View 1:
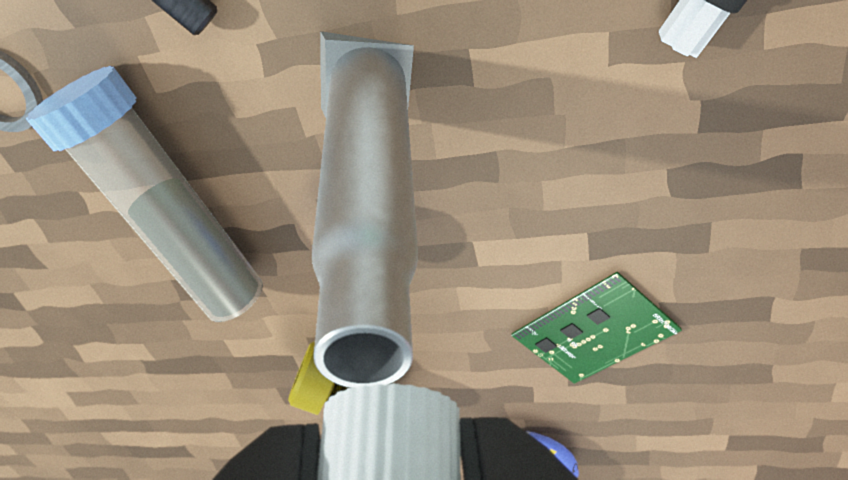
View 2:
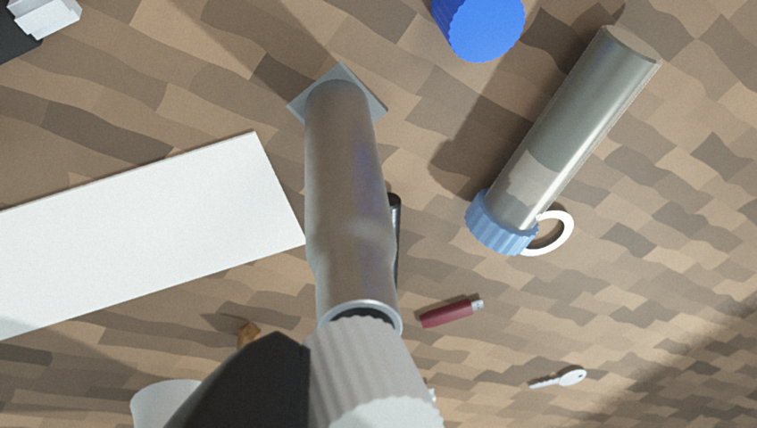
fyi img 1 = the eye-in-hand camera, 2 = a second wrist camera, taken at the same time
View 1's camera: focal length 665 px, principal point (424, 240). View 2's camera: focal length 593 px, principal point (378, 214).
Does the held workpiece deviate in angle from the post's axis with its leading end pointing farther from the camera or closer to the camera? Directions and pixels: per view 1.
closer

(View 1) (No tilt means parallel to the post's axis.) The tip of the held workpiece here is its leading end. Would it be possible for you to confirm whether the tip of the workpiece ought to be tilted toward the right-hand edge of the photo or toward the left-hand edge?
It ought to be tilted toward the left-hand edge.

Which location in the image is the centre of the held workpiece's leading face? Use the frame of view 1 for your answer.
(392, 411)

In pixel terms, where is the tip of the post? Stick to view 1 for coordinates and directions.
(363, 359)

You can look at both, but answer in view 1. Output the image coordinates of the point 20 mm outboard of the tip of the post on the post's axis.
(362, 449)

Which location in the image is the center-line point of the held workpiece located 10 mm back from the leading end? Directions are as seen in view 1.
(389, 465)

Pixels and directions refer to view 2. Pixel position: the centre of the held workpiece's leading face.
(346, 364)

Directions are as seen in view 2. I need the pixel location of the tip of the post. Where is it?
(359, 332)

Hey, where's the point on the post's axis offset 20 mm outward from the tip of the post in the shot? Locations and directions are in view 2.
(367, 406)

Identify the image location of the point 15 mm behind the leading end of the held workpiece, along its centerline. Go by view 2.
(367, 419)

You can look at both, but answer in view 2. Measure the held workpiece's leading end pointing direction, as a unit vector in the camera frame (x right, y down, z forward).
[-0.30, -0.48, 0.83]

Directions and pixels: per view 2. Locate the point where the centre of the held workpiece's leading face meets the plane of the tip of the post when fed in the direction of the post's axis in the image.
(343, 320)

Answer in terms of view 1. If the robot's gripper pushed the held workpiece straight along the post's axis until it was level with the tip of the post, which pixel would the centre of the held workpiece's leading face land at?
(391, 359)
